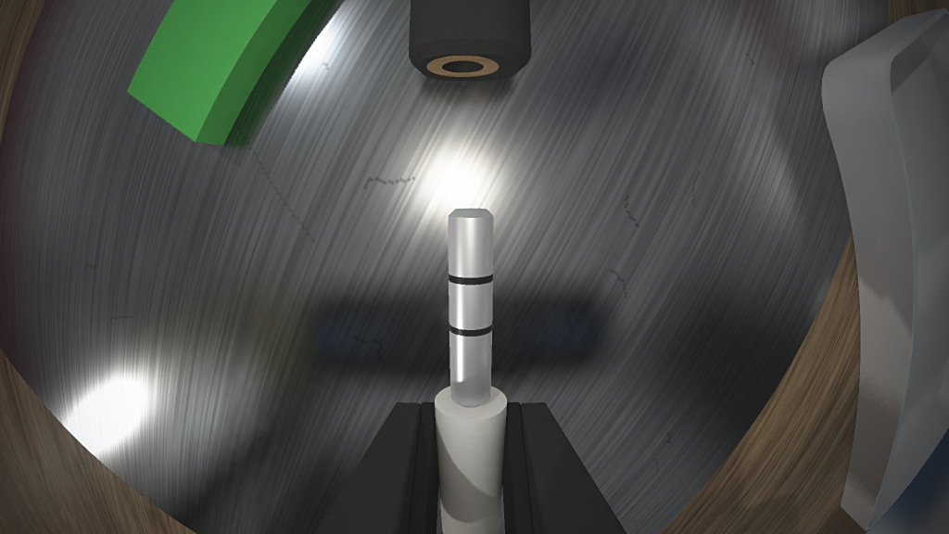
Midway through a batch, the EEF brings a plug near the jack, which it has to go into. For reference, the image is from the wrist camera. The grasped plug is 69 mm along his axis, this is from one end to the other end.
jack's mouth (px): (462, 66)
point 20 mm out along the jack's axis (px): (462, 183)
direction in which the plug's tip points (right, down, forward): [0.00, -0.98, -0.20]
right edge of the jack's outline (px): (483, 67)
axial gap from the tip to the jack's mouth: 23.6 mm
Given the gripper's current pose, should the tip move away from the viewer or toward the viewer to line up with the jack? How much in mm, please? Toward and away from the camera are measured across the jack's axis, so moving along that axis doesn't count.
10.4 mm away
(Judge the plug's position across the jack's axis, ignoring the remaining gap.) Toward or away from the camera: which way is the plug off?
Toward the camera
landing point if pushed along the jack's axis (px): (470, 45)
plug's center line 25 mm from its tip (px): (470, 373)
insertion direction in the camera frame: [0.00, -0.98, -0.20]
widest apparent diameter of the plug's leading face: 32 px
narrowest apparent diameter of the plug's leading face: 2 px
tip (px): (470, 209)
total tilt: 0.0°
